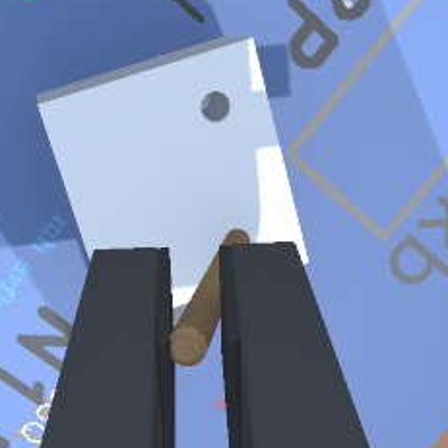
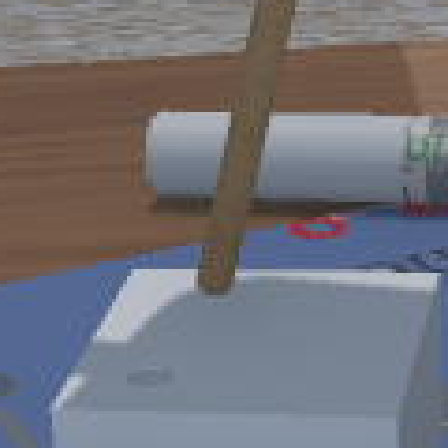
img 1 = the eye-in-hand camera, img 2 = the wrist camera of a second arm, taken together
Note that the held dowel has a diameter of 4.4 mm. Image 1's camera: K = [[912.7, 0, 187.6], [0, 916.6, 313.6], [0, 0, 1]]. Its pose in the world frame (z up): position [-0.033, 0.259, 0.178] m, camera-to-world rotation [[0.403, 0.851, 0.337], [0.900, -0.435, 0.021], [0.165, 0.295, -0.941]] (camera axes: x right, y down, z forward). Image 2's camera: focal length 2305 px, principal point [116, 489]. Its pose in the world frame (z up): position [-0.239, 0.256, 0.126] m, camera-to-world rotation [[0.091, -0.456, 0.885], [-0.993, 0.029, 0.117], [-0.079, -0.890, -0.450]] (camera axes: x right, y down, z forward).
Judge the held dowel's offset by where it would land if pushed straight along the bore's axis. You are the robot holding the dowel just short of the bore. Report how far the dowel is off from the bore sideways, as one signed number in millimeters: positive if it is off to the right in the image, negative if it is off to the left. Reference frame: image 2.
+7.8 mm
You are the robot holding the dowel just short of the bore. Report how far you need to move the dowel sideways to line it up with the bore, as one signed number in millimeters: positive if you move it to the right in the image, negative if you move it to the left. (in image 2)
-7.8 mm
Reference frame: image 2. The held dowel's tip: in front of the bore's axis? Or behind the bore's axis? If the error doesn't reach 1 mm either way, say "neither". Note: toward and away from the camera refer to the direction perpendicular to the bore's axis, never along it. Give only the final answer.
Behind
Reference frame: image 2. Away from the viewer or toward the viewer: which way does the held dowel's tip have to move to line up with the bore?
Toward
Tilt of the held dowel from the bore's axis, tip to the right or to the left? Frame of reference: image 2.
Left
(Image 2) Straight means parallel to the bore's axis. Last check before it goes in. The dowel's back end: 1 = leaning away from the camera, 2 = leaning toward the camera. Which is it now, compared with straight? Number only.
2
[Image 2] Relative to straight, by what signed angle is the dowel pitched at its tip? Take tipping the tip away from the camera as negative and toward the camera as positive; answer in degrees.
-11°
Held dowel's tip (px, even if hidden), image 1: [237, 240]
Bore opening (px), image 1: [215, 106]
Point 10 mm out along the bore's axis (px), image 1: [227, 112]
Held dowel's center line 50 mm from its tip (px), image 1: [204, 311]
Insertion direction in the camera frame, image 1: [-0.16, -0.29, 0.94]
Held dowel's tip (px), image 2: [212, 289]
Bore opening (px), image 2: [150, 376]
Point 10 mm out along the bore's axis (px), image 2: [143, 291]
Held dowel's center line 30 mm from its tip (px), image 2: [262, 61]
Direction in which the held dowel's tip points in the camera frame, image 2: [-0.16, 0.78, 0.60]
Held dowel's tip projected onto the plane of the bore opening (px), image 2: [213, 296]
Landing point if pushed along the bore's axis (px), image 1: [236, 239]
